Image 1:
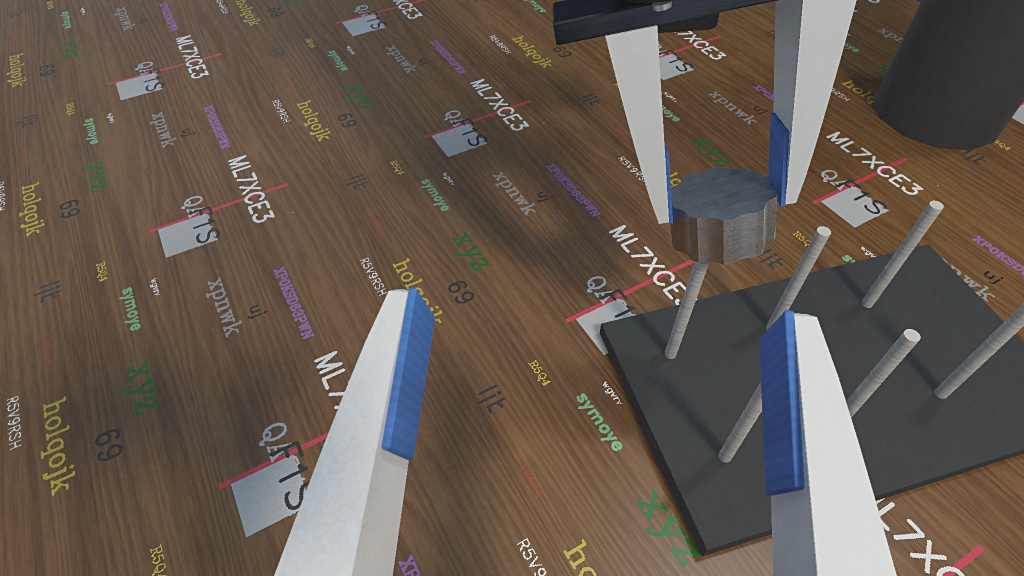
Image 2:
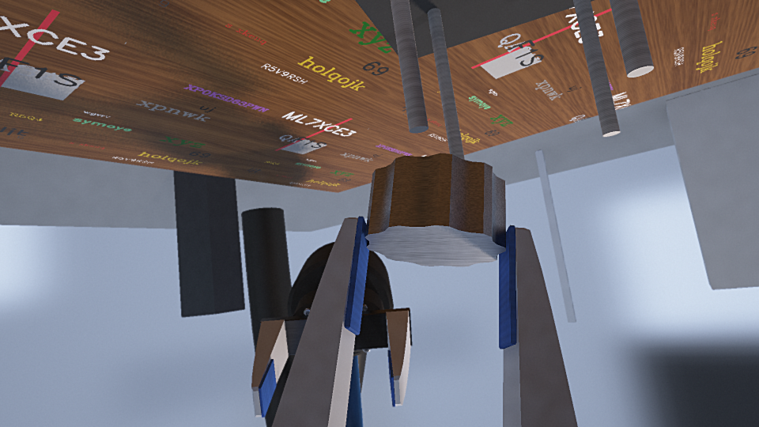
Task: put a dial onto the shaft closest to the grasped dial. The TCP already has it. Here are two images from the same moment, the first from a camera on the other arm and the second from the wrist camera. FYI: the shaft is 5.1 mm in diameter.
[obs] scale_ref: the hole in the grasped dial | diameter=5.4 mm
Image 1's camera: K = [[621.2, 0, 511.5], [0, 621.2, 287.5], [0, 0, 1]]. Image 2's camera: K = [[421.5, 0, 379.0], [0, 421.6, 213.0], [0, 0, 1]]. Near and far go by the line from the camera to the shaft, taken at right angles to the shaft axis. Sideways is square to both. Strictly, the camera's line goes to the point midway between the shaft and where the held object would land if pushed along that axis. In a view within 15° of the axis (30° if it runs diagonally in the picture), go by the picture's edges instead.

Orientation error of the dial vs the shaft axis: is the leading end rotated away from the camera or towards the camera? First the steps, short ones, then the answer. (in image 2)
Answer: If it were straight, the dial would be seen about 79° from end-on
It's seen about 65° from end-on
Its rear end leans 79 - 65 = 14° towards the camera, so its leading end points away from the camera
Answer: away
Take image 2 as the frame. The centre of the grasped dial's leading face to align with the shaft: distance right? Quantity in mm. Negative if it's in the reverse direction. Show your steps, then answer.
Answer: Leading end at (436, 186), shaft at (418, 129)
Gap along the axis ≈ 15.2 mm
Pushed straight on, it lands at (428, 131)
Its miss has a component of 9.2 px right
Scale that way ≈ 3.8 px/mm
Offset = 9.2 / 3.8 = 2.4 mm
Answer: -2.4
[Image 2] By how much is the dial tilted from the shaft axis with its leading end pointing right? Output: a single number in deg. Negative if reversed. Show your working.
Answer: Leading end at (436, 186)
10 mm back along its center line: (434, 221)
If it were straight, that would be at (442, 223)
The difference has a component of 7.5 px left
At about 3.94 px/mm, that's 7.5 / 3.94 = 1.9 mm
Its rear end leans asin(1.9 / 10) = 11° that way, so its leading end points right
Answer: 11
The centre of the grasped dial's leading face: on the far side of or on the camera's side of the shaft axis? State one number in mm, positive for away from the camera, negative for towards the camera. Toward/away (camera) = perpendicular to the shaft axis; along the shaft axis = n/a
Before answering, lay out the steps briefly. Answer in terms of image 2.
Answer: Image 2: leading end at (436, 186), shaft at (418, 129)
Image 1: leading end at (721, 235), shaft at (703, 259)
Let g be the gap along the axis, d the offset away from image 2's camera, and s the offset to the right in image 2
s ≈ 2.4 mm
In image 2 it looks 15.1 mm out along the axis: 0.94 g + 0.33 d = 15.1
In image 1 it looks 9.8 mm out along the axis: 0.7 g - 0.64 d + 0.32 s = 9.8
Solving: g = 15.2 mm, d = 2.5 mm
Answer: 2.5
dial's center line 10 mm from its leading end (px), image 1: (721, 210)
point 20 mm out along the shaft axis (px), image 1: (716, 220)
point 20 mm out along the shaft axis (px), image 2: (430, 204)
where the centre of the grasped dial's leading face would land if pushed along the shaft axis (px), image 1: (711, 263)
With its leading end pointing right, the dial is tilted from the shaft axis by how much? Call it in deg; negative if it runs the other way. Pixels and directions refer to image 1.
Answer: 16
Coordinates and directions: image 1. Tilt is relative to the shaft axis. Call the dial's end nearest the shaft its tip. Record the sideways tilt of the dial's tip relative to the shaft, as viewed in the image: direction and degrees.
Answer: Right, 16°
